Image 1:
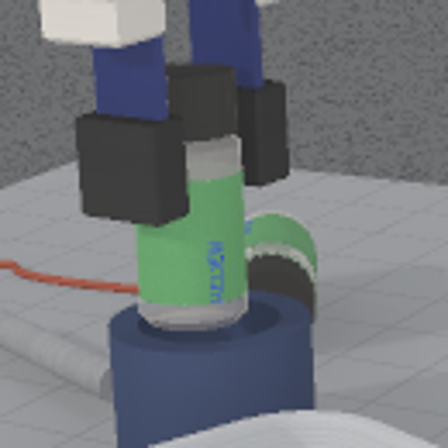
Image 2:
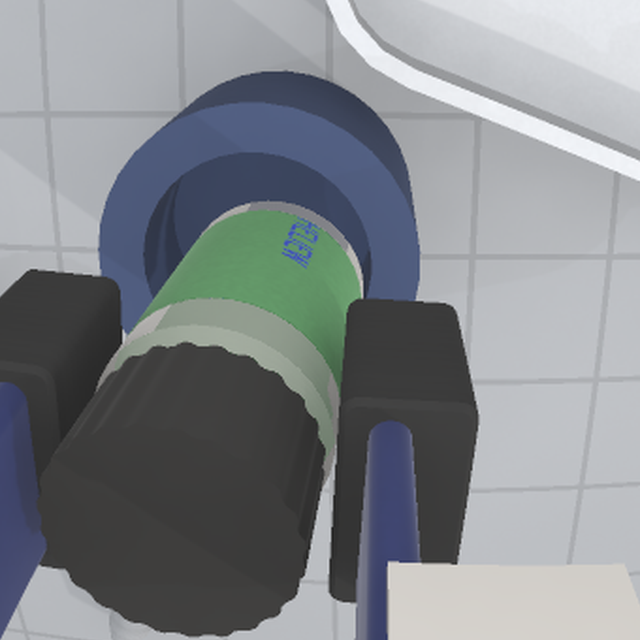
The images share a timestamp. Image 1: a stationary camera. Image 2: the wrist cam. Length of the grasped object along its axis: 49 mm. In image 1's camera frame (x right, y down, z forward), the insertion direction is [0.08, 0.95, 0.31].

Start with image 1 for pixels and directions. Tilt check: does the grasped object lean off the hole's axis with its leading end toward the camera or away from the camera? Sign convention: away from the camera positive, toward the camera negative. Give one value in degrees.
-3.3
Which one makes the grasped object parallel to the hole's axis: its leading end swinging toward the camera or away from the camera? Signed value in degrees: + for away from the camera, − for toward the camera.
+3.3
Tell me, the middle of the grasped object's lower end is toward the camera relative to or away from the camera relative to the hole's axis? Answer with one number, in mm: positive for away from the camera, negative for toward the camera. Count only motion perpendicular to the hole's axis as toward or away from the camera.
-1.3
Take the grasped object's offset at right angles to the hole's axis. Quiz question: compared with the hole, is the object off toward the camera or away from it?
Toward it
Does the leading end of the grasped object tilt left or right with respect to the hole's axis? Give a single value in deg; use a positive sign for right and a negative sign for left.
-1.0
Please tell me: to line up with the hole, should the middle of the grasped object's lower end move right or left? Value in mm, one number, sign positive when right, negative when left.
+2.8
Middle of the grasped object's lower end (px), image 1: (194, 319)
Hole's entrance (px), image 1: (209, 320)
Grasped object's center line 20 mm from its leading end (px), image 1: (189, 219)
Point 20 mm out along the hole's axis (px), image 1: (202, 221)
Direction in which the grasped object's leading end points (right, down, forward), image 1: [0.06, 0.97, 0.25]
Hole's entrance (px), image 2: (255, 265)
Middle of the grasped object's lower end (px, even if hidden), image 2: (277, 279)
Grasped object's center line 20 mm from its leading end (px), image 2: (244, 356)
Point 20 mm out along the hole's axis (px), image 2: (229, 336)
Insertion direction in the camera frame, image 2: [0.00, -0.25, 0.97]
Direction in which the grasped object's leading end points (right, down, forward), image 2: [0.06, -0.27, 0.96]
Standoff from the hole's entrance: 0.7 mm
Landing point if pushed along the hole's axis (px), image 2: (278, 277)
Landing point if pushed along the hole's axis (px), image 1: (194, 322)
